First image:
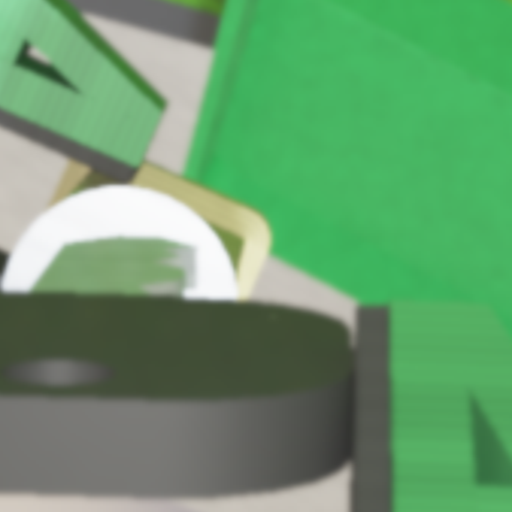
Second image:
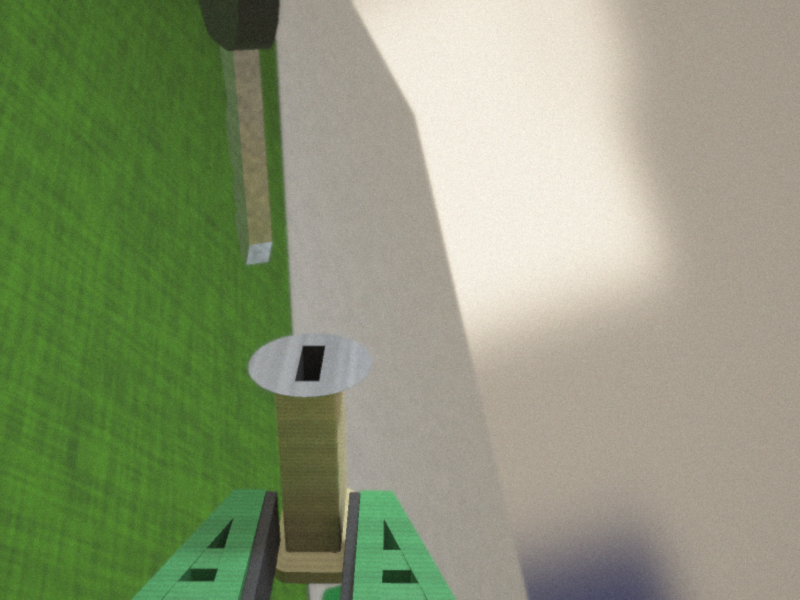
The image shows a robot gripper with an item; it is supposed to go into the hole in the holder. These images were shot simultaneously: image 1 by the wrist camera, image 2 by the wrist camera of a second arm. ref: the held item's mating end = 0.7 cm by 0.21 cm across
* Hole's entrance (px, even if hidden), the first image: (118, 308)
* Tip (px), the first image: (139, 256)
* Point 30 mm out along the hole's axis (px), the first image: (56, 435)
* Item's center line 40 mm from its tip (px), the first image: (45, 440)
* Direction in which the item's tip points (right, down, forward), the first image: [0.00, 0.11, 0.99]
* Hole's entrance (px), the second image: (310, 363)
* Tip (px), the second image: (254, 259)
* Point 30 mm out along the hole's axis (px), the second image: (297, 70)
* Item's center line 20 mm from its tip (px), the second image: (237, 47)
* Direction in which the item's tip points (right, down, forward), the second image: [-0.01, 0.89, 0.45]
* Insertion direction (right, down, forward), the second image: [-0.02, 0.89, 0.45]
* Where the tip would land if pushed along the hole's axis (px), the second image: (262, 362)
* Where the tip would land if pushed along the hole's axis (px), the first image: (156, 222)
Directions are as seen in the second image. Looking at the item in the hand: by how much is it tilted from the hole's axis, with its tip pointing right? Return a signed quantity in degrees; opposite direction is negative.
0
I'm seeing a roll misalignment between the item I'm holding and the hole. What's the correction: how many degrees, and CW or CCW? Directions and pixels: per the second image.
22° CW
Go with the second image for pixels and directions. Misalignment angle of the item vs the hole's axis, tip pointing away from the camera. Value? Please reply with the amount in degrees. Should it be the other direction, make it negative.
0
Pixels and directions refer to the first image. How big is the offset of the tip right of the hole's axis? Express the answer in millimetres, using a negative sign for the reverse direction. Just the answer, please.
+2.0
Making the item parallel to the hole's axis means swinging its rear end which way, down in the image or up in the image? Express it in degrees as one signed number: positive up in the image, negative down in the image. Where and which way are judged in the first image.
0
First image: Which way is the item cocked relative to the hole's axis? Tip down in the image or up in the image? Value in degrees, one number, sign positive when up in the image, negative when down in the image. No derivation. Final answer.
0
